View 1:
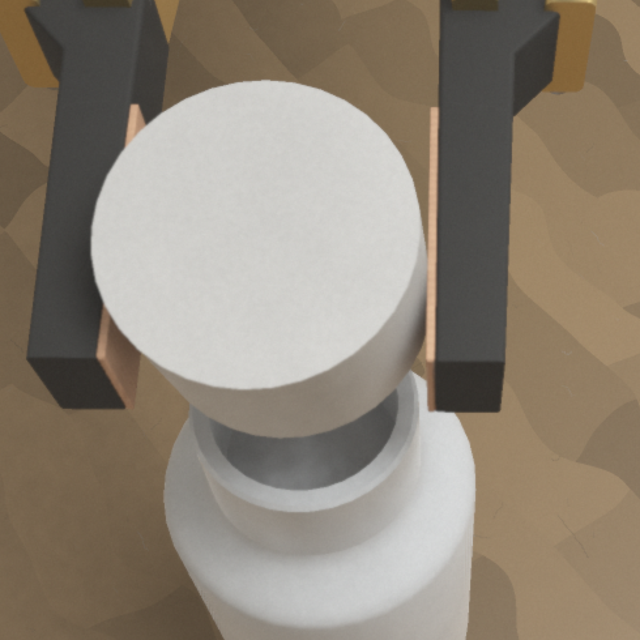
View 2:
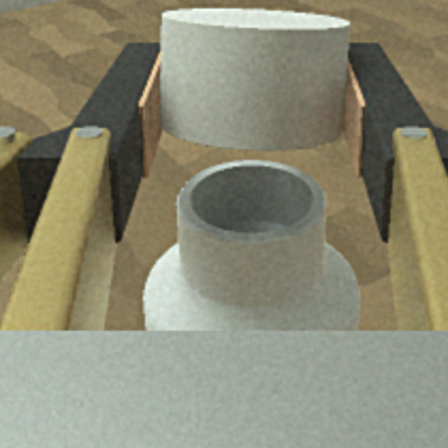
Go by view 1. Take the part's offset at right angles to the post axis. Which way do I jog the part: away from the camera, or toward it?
toward

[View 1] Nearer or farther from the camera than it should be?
farther

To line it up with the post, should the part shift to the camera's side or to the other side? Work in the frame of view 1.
the camera's side

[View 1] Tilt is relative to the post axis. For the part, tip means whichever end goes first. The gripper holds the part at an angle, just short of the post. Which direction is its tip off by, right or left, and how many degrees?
Right, 6 degrees

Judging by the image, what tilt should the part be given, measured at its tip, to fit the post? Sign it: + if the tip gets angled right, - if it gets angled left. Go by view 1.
-6°

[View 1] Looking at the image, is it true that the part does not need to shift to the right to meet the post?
Yes

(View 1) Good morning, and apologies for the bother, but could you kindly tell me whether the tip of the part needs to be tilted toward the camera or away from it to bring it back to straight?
Toward

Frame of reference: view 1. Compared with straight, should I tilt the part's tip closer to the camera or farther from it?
Closer to the camera.
